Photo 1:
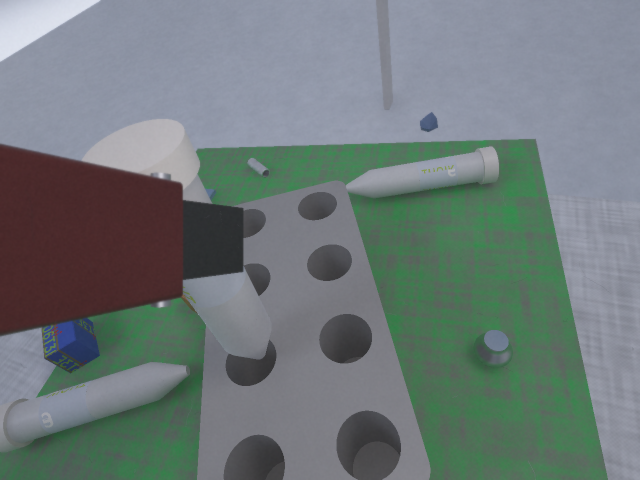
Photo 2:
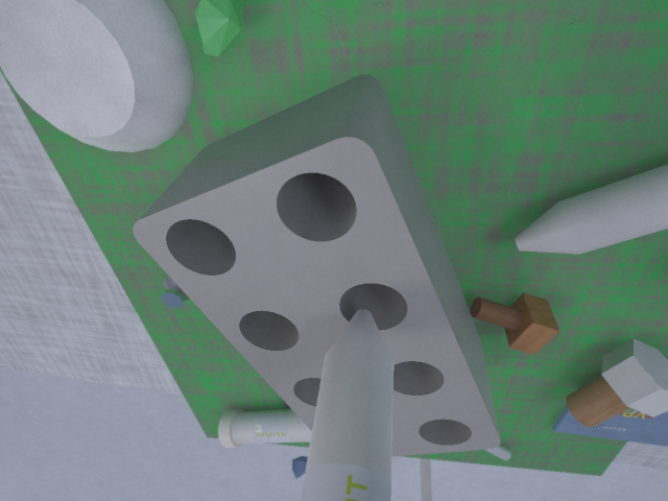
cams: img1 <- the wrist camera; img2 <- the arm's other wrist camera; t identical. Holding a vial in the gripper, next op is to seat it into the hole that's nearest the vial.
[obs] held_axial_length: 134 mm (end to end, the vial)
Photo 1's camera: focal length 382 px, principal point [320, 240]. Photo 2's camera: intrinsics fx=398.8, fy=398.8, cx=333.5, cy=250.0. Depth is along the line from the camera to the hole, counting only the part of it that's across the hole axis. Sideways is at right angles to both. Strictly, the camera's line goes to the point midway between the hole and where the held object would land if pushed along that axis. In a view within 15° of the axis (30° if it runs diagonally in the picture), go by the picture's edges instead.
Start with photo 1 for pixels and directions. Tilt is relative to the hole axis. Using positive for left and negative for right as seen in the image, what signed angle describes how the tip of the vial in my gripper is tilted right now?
3°
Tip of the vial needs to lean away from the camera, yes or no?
Yes
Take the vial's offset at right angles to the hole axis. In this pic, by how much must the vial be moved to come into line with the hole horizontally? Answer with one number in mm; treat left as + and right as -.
+5.5 mm
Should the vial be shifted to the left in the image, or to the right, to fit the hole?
It should be shifted to the left.
